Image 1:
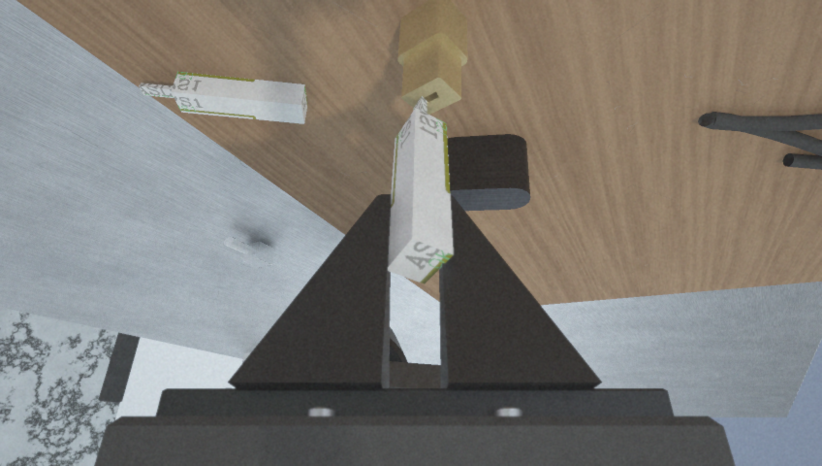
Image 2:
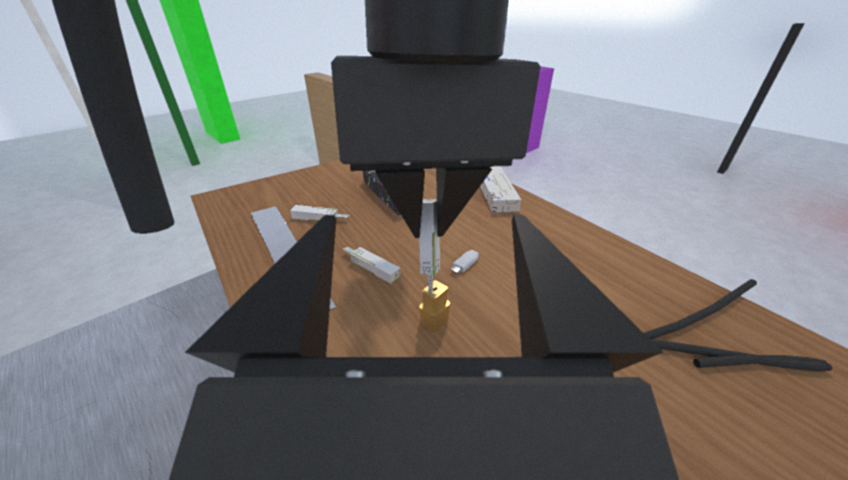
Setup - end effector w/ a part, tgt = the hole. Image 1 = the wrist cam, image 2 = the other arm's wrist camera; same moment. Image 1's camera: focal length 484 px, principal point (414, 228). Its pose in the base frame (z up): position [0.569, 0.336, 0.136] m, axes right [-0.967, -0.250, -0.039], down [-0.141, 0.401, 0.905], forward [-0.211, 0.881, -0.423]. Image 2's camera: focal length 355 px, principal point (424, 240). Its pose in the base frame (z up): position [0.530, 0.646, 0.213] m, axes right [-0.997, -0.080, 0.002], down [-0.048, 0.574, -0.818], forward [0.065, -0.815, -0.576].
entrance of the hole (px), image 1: (431, 98)
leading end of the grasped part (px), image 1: (420, 103)
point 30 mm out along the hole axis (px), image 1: (428, 179)
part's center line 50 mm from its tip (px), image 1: (419, 214)
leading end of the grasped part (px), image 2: (431, 290)
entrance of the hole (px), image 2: (435, 289)
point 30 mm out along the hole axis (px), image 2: (435, 256)
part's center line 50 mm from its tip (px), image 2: (429, 223)
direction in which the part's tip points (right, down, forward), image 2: [0.03, 0.96, 0.29]
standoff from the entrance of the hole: 1.0 mm
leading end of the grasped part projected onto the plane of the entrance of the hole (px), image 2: (431, 291)
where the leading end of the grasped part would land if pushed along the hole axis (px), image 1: (420, 101)
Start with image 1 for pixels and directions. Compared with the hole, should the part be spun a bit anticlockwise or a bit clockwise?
clockwise
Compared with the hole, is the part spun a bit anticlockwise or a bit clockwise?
anticlockwise
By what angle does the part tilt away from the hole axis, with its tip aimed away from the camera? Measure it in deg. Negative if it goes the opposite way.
18
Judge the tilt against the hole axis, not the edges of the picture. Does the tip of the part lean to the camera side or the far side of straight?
It leans to the far side, by 18°.
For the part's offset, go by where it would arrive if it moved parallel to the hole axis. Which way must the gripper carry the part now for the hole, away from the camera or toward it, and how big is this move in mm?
Toward the camera, 1.8 mm.
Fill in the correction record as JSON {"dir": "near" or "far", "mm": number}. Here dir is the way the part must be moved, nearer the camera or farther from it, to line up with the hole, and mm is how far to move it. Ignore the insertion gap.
{"dir": "near", "mm": 1.8}
